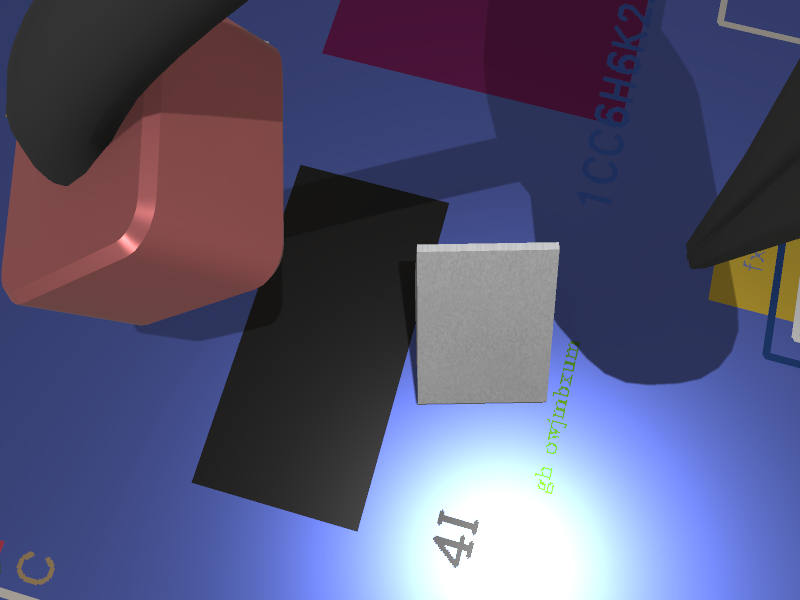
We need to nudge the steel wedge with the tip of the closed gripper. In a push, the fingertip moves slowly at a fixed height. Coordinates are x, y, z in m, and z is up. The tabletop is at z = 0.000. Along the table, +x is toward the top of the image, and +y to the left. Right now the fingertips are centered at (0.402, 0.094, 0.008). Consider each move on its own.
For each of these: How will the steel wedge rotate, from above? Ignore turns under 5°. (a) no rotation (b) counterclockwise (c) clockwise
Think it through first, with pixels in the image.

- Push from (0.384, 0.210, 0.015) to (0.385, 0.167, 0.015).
Center of mass: (481, 313)
Path: (293, 312) to (446, 309)
The line of the push goes through the center of mass.
That leaves almost no lever to turn it.
Answer: a

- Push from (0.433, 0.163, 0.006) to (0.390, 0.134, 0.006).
Center of mass: (481, 313)
Path: (455, 165) to (558, 297)
Looking along the push, its line passes 0.023 m left of the center of mass.
Pushing on the left turns it clockwise.
Answer: c

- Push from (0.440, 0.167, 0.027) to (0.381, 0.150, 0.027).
Center of mass: (481, 313)
Path: (448, 108) to (515, 312)
Looking along the push, its line passes 0.006 m left of the center of mass.
Pushing on the left turns it clockwise.
Answer: c

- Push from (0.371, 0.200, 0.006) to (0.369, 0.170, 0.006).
Center of mass: (481, 313)
Path: (329, 362) to (436, 371)
Looking along the push, its line passes 0.017 m right of the center of mass.
Pushing on the right turns it counterclockwise.
Answer: b

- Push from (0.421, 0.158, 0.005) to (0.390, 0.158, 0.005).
Center of mass: (481, 313)
Path: (472, 201) to (476, 301)
The line of the push goes through the center of mass.
That leaves almost no lever to turn it.
Answer: a

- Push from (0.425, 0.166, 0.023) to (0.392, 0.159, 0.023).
Center of mass: (481, 313)
Path: (451, 161) to (479, 274)
The line of the push goes through the center of mass.
That leaves almost no lever to turn it.
Answer: a

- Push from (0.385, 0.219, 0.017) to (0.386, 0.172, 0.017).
Center of mass: (481, 313)
Path: (258, 306) to (427, 304)
Looking along the push, its line passes 0.001 m left of the center of mass.
That leaves almost no lever to turn it.
Answer: a

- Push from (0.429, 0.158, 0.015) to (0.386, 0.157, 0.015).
Center of mass: (481, 313)
Path: (476, 161) to (483, 302)
The line of the push goes through the center of mass.
That leaves almost no lever to turn it.
Answer: a
